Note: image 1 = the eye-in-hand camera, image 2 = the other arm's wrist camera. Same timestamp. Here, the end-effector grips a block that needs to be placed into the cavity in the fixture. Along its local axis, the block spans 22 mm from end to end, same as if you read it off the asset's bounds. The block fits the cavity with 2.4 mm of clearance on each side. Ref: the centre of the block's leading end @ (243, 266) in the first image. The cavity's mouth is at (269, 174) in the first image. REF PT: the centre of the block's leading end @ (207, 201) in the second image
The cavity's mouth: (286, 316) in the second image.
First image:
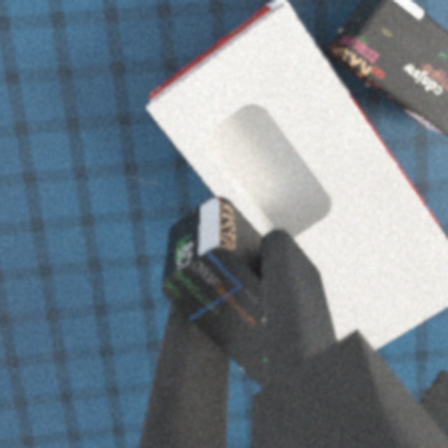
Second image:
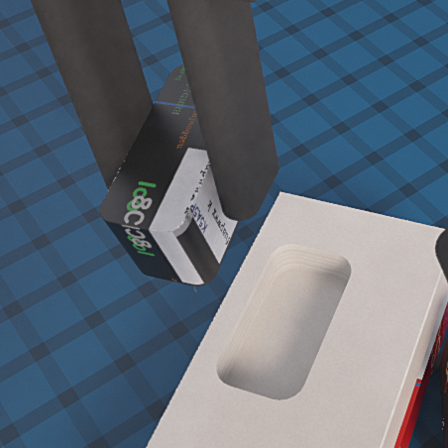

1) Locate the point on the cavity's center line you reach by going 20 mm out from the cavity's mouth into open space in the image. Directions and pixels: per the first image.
(272, 196)

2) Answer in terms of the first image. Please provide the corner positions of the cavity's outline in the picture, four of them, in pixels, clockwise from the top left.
(196, 139), (256, 95), (339, 208), (281, 247)

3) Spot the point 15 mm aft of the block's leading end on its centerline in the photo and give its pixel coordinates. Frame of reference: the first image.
(246, 304)

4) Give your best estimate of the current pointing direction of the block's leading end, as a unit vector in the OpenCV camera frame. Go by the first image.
[-0.04, -0.44, 0.90]

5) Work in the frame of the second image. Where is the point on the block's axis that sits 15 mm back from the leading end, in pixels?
(187, 161)

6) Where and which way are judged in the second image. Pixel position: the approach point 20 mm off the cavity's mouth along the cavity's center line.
(276, 271)

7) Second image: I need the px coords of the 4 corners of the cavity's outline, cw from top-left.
(278, 239), (357, 259), (295, 406), (208, 379)

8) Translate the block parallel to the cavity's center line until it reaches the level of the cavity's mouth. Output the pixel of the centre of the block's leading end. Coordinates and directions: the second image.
(239, 313)

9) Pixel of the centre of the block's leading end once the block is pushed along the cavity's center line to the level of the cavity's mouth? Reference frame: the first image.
(243, 202)

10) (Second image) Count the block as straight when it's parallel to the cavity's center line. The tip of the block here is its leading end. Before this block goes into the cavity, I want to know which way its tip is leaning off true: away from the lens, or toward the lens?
Away from the lens

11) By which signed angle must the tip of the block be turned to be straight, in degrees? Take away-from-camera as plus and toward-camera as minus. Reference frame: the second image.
-5°

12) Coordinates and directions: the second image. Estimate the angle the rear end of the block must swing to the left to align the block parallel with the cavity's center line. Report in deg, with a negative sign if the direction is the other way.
-7

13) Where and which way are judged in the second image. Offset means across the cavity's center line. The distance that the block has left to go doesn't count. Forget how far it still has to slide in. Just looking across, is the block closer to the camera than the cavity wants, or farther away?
farther away

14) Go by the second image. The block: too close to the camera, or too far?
Too far

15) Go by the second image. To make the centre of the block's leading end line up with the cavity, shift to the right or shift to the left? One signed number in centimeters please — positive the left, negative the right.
-1.19

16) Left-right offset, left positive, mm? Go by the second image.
11.9 mm

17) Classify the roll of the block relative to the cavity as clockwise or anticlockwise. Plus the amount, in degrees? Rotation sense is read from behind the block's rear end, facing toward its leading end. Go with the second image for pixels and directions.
1° anticlockwise

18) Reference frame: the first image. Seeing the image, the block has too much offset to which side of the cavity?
The left

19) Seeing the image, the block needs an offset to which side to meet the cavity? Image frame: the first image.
The right
